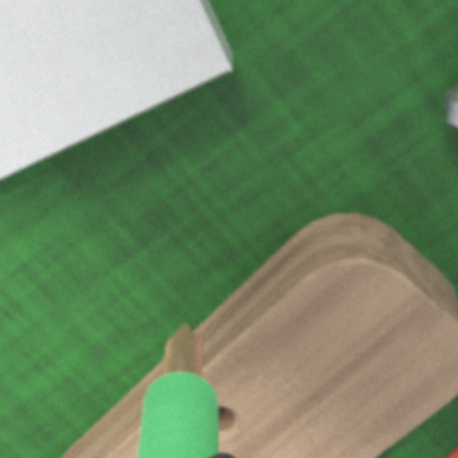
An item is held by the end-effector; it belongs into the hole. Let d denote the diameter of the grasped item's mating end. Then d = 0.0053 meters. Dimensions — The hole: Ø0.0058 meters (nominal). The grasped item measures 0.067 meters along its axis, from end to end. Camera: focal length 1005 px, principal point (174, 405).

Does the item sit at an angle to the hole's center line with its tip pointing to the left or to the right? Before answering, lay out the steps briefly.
Tip at (184, 325)
30 mm back along its center line: (179, 433)
If it were straight, that would be at (172, 452)
The difference has a component of 6.4 px to the right
At about 8.04 px/mm, that's 6.4 / 8.04 = 0.8 mm
Its rear end leans asin(0.8 / 30) = 2° that way, so its tip points to the left
=> Left

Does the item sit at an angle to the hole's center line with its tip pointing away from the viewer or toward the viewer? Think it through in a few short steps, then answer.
Tip at (184, 325)
30 mm back along its center line: (179, 433)
If it were straight, that would be at (172, 452)
The difference has a component of 19.0 px toward the viewer
At about 6.28 px/mm, that's 19.0 / 6.28 = 3.0 mm
Its rear end leans asin(3.0 / 30) = 6° that way, so its tip points away from the viewer
=> Away

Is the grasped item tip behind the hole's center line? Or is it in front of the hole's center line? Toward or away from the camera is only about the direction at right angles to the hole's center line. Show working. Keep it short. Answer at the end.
Tip at (184, 325), hole at (219, 422)
Gap along the axis ≈ 20.9 mm
Pushed straight in, it lands at (191, 258)
Its miss has a component of 161.5 px toward the viewer
Scale that way ≈ 4.78 px/mm
Offset = 161.5 / 4.78 = 33.8 mm
=> In front

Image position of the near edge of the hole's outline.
(220, 410)

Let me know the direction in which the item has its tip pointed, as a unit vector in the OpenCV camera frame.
[0.03, -0.51, 0.86]
